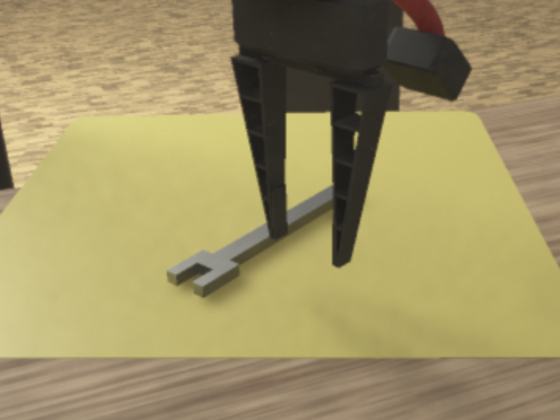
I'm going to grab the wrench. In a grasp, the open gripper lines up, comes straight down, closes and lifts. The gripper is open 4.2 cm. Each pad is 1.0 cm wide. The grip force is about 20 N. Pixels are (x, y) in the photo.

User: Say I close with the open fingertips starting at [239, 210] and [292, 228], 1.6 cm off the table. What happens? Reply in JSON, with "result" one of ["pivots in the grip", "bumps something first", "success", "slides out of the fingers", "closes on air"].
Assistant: {"result": "closes on air"}
